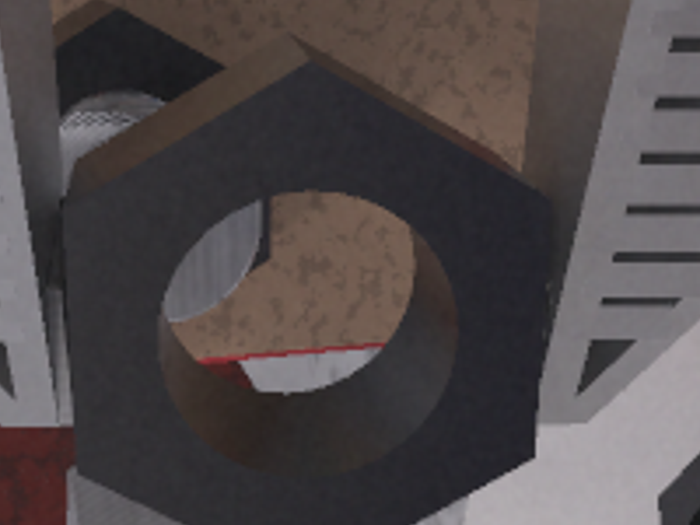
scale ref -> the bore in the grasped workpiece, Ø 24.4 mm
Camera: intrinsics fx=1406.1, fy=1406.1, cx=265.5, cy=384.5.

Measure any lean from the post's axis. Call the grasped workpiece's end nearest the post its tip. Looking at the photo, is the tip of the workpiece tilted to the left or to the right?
To the right.
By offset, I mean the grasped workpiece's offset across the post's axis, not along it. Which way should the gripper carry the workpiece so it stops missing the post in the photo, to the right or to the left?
It should carry it to the left.
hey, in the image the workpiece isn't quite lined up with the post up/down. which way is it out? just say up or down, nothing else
up
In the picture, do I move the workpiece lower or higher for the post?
Move it lower in the picture.
